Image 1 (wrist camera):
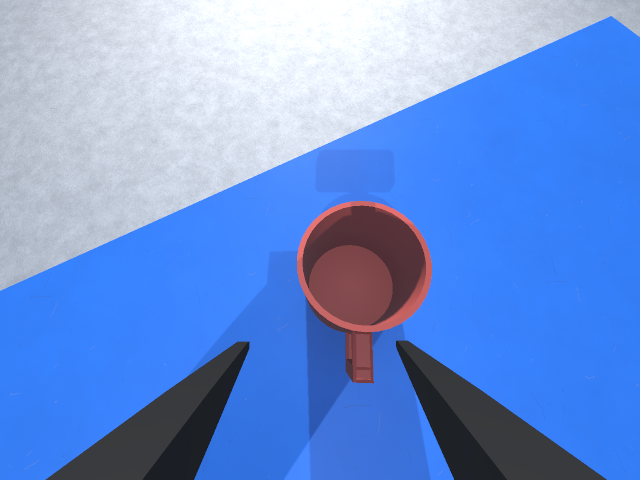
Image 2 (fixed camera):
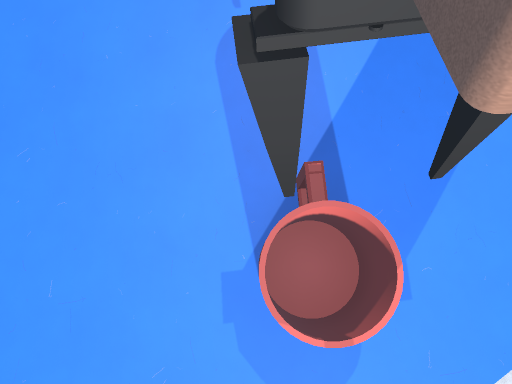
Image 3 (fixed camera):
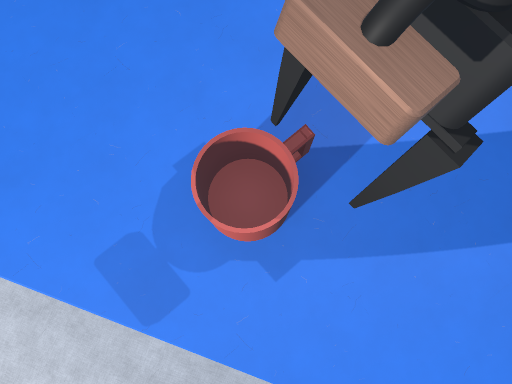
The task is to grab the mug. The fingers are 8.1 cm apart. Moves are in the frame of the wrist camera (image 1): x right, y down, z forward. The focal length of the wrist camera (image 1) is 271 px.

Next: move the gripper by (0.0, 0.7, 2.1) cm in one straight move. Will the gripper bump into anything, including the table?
No.

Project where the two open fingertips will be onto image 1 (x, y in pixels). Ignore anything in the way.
(258, 343) and (386, 342)
